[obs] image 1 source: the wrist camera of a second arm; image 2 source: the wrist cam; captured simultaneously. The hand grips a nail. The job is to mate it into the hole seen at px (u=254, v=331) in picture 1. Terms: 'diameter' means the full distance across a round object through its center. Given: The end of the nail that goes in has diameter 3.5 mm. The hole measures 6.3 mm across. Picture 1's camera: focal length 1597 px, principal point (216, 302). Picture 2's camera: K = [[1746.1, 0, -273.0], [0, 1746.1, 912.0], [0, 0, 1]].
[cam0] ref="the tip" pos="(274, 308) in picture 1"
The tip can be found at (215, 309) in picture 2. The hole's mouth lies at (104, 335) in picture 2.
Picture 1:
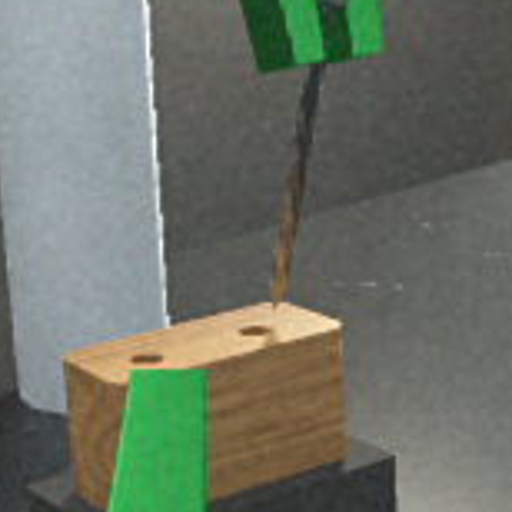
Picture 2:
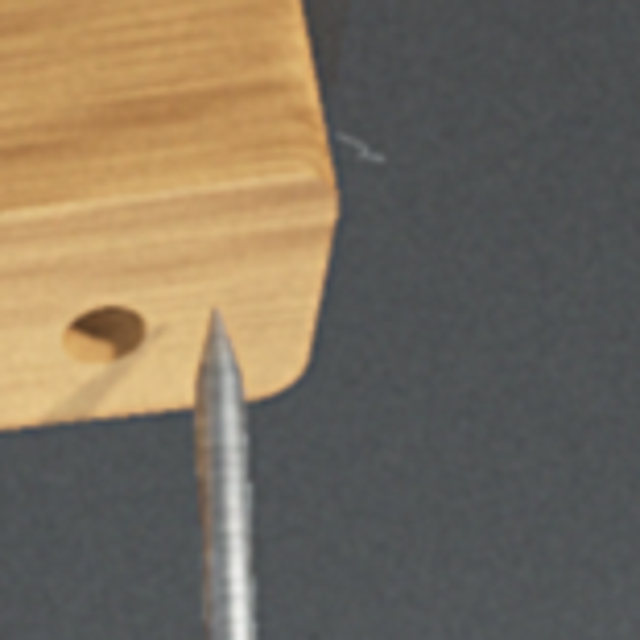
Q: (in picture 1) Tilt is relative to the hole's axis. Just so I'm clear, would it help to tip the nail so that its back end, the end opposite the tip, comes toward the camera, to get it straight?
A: No
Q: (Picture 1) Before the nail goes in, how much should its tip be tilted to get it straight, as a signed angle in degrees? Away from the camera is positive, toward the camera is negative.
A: -19°
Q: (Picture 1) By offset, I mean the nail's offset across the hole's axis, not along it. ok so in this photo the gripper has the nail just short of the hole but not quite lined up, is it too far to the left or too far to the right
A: too far to the right
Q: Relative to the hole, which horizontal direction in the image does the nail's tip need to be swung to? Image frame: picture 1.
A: Right
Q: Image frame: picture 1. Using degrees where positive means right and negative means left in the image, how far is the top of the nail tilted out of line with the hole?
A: 10°
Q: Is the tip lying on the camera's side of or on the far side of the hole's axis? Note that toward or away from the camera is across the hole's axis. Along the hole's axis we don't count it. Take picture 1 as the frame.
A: far side
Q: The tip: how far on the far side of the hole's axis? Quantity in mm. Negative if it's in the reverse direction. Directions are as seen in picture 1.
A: 7.4
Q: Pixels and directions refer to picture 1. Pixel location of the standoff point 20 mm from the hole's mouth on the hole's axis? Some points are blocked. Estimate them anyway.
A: (249, 228)
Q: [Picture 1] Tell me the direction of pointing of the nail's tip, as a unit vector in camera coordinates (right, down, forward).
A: [-0.12, 0.81, 0.57]
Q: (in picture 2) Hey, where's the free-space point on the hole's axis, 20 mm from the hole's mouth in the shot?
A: (131, 564)
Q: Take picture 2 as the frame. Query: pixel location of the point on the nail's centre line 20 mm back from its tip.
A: (227, 588)
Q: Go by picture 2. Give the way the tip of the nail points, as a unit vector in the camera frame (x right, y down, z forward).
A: [-0.04, -1.00, 0.03]
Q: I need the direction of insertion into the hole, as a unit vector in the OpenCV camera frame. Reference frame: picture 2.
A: [-0.01, -0.92, 0.38]
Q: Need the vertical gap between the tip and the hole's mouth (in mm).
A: 2.0 mm
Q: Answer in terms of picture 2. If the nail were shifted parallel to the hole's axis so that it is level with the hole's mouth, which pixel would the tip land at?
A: (212, 286)
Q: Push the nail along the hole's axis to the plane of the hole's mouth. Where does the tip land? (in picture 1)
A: (274, 318)
